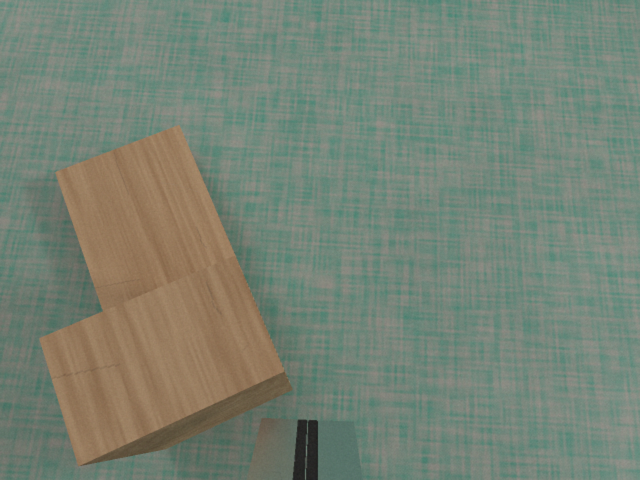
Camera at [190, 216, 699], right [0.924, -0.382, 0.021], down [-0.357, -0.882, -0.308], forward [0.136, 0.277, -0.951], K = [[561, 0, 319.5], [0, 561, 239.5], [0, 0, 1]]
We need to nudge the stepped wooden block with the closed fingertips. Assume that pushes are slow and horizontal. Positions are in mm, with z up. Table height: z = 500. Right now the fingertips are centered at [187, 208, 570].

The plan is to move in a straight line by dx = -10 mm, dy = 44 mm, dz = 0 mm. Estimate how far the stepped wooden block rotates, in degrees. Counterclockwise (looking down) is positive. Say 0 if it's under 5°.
13

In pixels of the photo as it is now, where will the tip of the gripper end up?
[194, 292]

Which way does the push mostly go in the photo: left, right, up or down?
up

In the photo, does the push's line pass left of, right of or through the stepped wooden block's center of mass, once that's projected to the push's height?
Right of it

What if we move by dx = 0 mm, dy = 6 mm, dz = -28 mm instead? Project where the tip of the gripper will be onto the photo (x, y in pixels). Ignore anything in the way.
[298, 434]

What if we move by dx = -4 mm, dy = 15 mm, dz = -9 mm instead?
[265, 405]

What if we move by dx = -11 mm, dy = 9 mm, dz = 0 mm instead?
[243, 442]

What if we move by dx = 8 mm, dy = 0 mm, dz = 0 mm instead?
[340, 447]

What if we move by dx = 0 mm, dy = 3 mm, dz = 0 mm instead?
[299, 447]

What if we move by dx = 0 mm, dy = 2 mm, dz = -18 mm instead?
[302, 448]
